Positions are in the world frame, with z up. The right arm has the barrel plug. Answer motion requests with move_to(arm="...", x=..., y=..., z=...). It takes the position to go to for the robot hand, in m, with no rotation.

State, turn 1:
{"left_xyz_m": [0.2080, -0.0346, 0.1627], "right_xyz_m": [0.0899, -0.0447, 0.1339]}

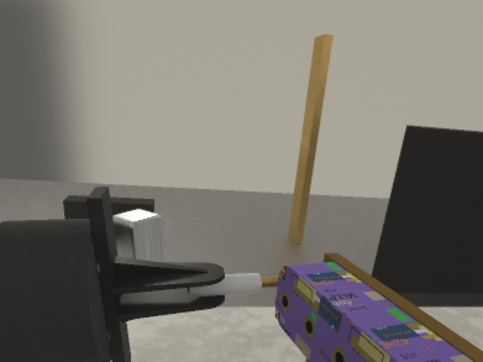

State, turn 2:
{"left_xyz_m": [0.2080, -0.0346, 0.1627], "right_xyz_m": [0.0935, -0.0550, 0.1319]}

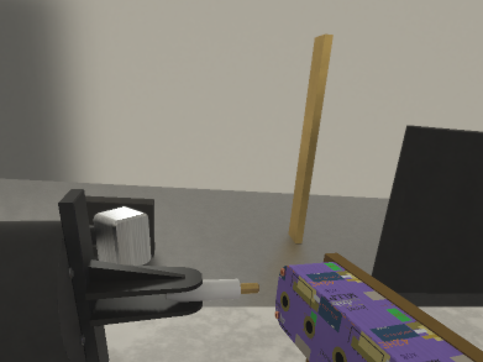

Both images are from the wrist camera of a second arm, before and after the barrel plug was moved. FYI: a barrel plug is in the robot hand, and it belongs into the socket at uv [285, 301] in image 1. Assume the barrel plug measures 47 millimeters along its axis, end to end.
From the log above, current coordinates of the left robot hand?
[0.2080, -0.0346, 0.1627]
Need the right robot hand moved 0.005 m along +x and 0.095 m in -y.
move_to(arm="right", x=0.0985, y=-0.1500, z=0.1319)
